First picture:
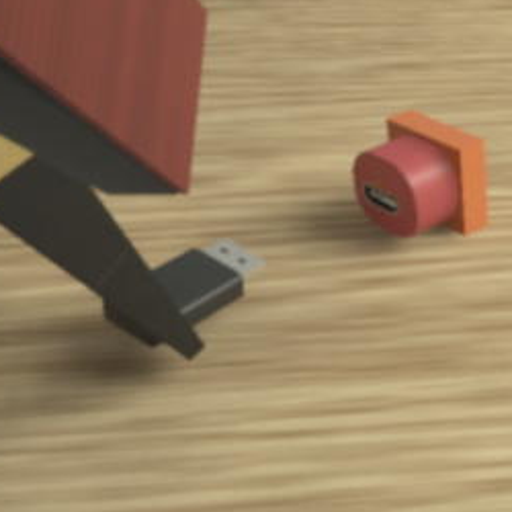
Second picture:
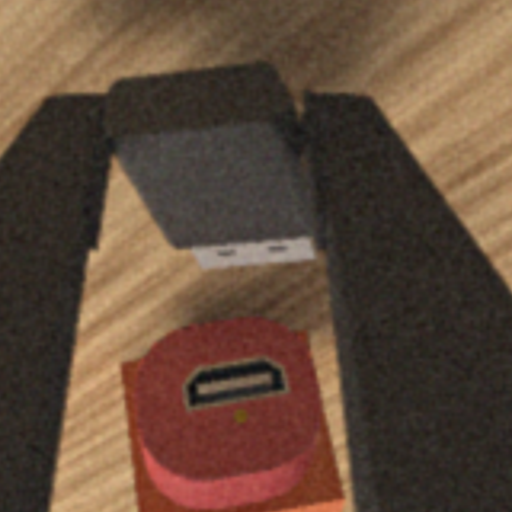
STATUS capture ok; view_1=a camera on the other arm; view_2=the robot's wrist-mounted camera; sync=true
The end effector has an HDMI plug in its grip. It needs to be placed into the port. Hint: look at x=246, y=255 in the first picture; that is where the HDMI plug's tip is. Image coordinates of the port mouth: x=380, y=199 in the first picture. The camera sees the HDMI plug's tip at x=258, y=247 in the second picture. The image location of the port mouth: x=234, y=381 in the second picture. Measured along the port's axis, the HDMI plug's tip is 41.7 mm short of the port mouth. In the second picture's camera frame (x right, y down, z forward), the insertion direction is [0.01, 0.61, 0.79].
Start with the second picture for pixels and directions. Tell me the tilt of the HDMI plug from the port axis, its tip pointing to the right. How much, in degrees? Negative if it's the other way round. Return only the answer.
10.9

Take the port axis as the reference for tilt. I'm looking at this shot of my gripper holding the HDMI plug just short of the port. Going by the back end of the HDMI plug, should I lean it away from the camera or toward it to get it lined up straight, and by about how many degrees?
Away from the camera, 3.6°

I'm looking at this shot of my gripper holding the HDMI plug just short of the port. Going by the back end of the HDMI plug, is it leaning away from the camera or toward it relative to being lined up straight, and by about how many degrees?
Toward the camera, 3.6°

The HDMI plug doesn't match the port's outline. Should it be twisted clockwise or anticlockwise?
anticlockwise

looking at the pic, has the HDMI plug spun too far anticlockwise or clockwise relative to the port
clockwise

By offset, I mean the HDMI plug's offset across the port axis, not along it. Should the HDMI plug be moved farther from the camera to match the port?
No
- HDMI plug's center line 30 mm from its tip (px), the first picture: x=149, y=310
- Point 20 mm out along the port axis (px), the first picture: x=322, y=225
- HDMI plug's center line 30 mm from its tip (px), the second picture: x=204, y=129
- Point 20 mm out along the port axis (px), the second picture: x=233, y=329
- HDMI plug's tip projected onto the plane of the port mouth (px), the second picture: x=255, y=372
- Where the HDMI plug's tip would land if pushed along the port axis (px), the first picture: x=373, y=198
